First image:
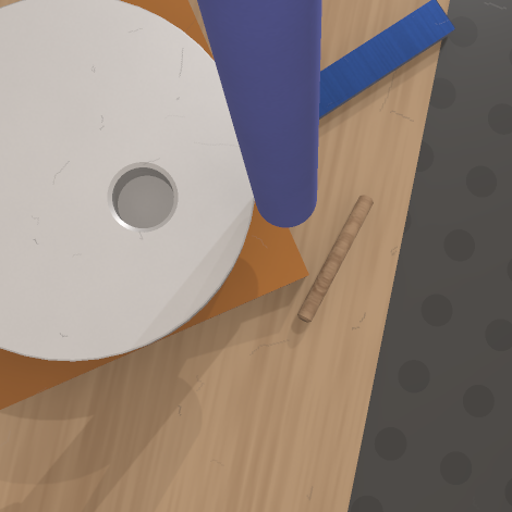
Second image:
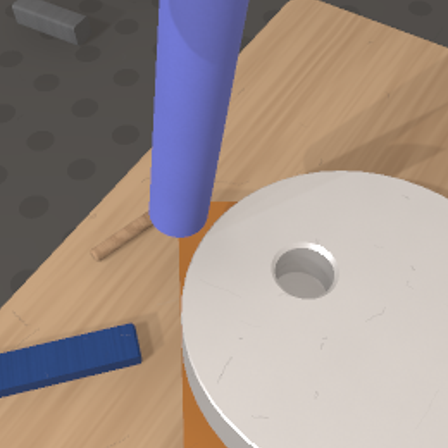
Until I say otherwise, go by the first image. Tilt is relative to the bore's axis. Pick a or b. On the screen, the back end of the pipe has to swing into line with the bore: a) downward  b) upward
a
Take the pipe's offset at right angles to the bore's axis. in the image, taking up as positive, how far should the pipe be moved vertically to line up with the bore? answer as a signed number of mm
+1 mm
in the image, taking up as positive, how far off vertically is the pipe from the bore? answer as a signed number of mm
-1 mm
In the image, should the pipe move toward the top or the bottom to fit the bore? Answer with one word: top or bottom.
top
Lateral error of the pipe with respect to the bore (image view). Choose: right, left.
Right
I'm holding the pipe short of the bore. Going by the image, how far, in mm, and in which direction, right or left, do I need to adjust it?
39 mm, left
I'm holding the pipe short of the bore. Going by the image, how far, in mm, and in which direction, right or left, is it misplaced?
39 mm, right
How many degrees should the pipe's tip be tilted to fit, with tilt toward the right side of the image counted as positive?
-6°
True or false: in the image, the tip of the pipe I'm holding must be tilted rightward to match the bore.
False
